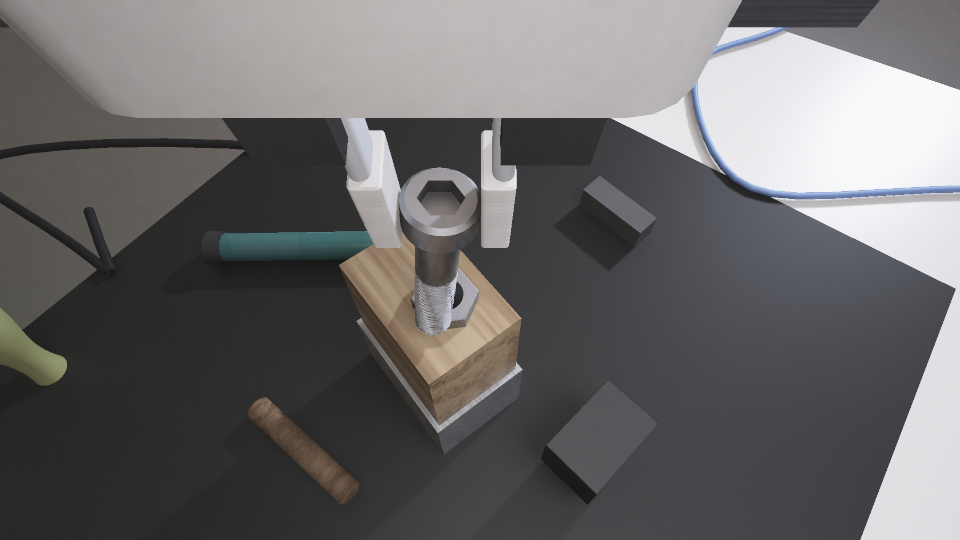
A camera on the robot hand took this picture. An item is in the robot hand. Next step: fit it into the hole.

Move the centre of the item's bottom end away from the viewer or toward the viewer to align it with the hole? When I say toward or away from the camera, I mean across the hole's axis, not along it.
away
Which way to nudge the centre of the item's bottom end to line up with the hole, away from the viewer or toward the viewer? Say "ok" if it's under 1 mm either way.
away
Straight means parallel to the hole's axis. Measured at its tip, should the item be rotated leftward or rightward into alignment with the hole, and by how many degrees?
Rightward, 6°
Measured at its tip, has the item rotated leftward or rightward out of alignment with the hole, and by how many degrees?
Leftward, 6°
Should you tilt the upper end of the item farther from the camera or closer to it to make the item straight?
farther
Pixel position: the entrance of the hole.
(444, 294)
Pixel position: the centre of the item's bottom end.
(432, 319)
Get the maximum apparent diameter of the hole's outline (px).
38
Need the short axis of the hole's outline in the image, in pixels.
33
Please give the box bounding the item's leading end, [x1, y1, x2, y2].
[415, 302, 450, 335]
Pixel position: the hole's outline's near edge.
(447, 310)
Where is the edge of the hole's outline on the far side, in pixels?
(441, 278)
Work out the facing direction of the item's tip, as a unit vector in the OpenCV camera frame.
[-0.10, 0.48, 0.87]
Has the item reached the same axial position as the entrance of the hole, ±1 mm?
yes
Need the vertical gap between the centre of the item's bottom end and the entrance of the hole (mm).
0.8
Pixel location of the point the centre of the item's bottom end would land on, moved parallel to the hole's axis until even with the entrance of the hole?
(433, 320)
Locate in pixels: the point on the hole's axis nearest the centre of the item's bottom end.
(444, 293)
